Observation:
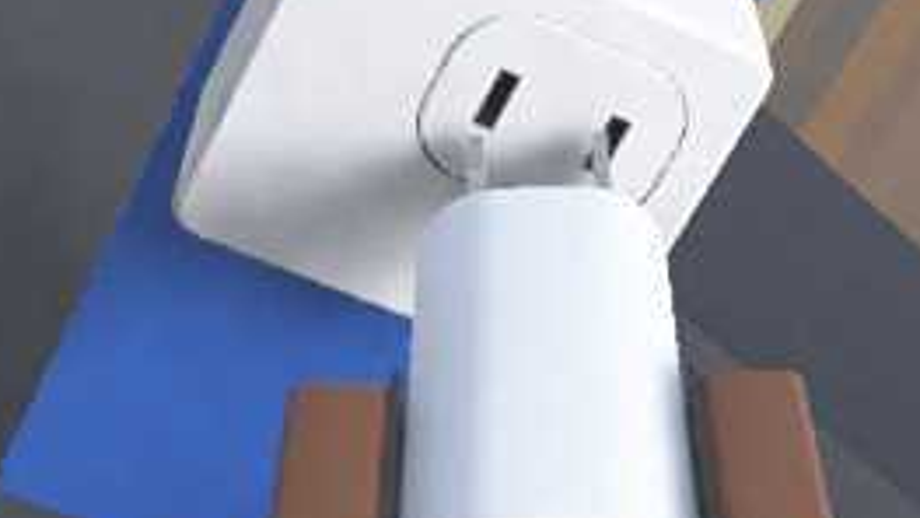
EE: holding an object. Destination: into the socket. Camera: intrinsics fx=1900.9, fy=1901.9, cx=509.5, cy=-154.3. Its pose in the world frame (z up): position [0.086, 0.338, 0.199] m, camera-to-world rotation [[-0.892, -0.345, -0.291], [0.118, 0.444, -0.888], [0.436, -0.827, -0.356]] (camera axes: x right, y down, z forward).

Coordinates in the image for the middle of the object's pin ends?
[538, 156]
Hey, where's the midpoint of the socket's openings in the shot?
[552, 122]
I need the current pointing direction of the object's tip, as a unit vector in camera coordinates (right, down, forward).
[0.00, -0.42, 0.91]
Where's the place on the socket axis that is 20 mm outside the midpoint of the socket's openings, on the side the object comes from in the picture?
[557, 236]
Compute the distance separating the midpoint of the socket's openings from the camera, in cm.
19.9 cm
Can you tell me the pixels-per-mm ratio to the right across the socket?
9.7
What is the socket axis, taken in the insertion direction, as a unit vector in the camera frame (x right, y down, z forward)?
[-0.01, -0.40, 0.92]
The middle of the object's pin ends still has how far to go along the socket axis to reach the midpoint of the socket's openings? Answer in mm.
1.2 mm
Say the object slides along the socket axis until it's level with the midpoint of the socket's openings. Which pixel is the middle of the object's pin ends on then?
[537, 149]
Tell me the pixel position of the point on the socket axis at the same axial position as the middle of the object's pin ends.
[552, 128]
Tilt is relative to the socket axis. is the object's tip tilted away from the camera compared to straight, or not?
no
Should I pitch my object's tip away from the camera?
Yes.
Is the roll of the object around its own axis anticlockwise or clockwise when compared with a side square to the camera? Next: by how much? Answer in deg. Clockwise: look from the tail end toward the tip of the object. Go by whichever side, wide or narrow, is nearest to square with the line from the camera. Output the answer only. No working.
0.0°
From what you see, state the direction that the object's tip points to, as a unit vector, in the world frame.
[-0.11, -0.99, 0.03]
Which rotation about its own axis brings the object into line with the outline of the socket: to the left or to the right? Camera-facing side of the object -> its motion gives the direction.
right
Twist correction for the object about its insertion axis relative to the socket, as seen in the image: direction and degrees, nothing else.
clockwise 27.6°
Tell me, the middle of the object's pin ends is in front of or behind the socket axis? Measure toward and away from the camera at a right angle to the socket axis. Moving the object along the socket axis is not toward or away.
behind
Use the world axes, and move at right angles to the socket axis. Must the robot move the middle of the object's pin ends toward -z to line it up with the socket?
no
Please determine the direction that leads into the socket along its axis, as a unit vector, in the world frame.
[-0.12, -0.99, 0.00]
